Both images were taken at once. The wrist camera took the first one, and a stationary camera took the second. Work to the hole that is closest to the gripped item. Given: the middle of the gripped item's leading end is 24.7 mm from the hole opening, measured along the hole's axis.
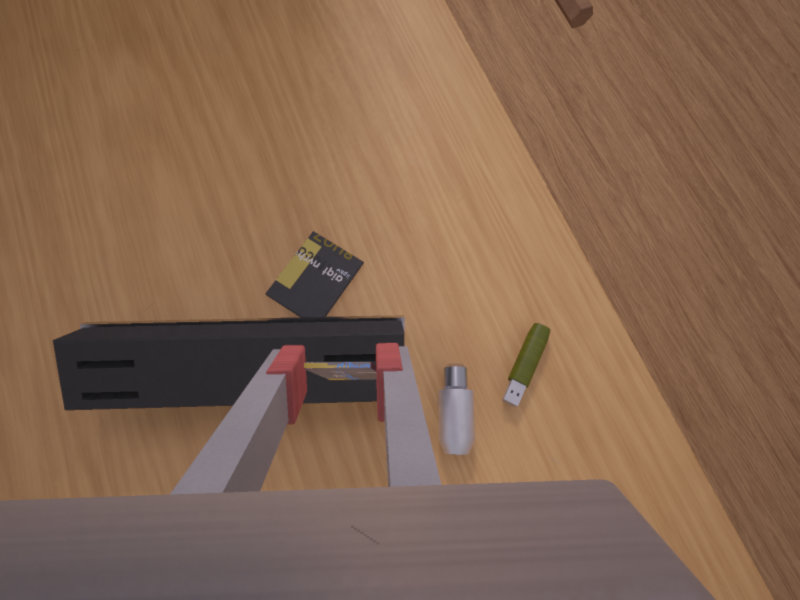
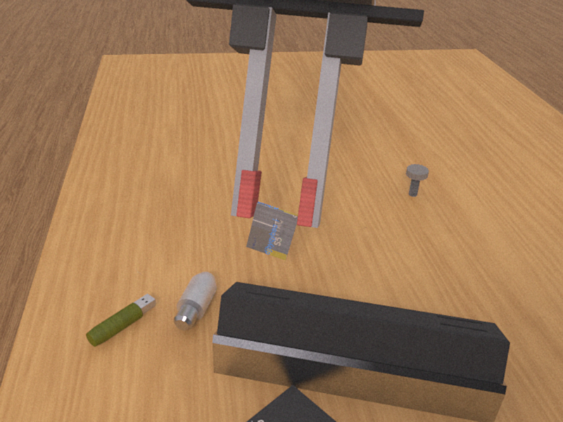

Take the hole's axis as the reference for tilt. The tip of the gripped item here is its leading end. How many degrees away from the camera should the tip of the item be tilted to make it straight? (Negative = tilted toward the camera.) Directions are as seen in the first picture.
-27°

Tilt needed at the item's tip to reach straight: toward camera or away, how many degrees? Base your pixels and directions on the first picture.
Toward, 27°

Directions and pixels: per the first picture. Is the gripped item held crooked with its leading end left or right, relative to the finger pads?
right
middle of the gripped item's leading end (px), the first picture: (358, 377)
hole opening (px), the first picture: (351, 358)
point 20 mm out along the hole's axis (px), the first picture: (349, 373)
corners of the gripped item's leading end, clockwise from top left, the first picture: (330, 374), (387, 374), (387, 379), (329, 379)
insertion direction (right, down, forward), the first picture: [-0.04, -0.21, 0.98]
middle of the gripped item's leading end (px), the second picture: (266, 252)
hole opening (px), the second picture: (267, 295)
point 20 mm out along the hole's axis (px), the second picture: (271, 261)
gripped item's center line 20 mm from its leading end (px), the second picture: (273, 226)
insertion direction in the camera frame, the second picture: [-0.12, 0.99, 0.11]
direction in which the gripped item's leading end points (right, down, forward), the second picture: [-0.22, 0.79, 0.58]
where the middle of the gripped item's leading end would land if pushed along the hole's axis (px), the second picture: (260, 294)
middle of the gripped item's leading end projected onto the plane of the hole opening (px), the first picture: (359, 358)

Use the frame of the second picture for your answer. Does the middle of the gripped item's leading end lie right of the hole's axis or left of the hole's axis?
left

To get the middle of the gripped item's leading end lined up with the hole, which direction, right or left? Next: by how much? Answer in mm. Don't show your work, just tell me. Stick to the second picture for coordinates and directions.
4 mm right

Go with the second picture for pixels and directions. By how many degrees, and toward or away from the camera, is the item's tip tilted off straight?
29 degrees, away from the camera.
